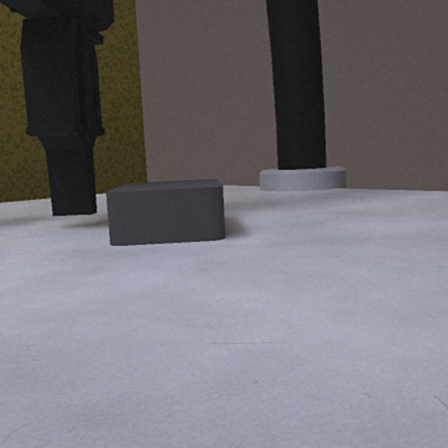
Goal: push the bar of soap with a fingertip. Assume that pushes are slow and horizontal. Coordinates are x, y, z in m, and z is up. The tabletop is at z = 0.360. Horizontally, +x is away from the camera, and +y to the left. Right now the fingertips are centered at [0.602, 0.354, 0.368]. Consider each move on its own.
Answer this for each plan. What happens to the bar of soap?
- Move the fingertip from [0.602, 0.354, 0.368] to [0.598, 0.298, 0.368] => It slides, and turns clockwise by about 30° (seen from above).
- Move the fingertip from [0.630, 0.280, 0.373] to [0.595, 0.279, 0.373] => It slides, and turns clockwise by about 10° (seen from above).
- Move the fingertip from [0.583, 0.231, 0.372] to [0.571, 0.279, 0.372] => It slides along with almost no turn.
